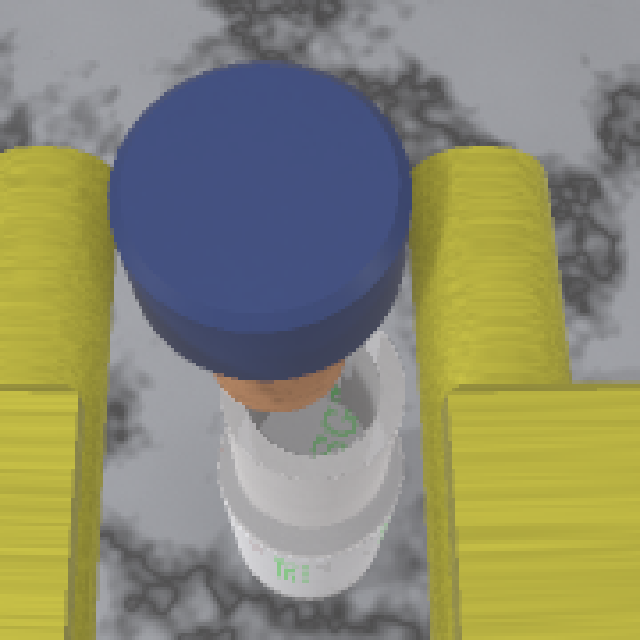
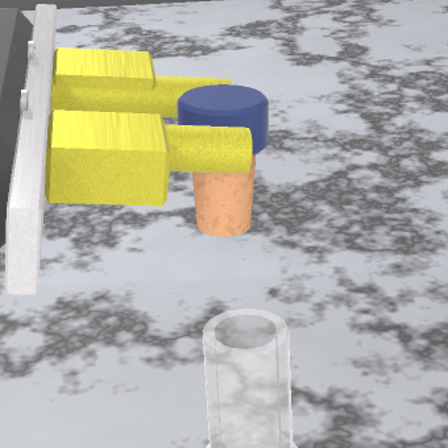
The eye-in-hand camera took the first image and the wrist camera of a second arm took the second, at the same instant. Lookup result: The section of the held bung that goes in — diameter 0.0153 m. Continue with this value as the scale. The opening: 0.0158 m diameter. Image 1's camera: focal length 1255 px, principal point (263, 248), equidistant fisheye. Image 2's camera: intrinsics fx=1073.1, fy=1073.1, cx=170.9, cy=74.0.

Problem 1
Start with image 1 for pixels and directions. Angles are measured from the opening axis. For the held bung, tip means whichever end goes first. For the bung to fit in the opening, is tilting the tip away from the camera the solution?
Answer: Yes

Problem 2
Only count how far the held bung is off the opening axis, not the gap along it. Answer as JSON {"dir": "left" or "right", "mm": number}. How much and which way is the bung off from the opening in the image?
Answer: {"dir": "left", "mm": 3.6}

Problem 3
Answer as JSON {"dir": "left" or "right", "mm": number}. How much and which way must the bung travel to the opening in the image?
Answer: {"dir": "right", "mm": 3.6}

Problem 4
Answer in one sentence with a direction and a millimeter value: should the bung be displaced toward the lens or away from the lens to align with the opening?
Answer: It should be displaced 3.7 mm away from the lens.

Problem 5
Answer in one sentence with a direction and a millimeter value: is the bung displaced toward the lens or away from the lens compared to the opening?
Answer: It is displaced 3.7 mm toward the lens.

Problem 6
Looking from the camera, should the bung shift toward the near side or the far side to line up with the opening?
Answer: Far side
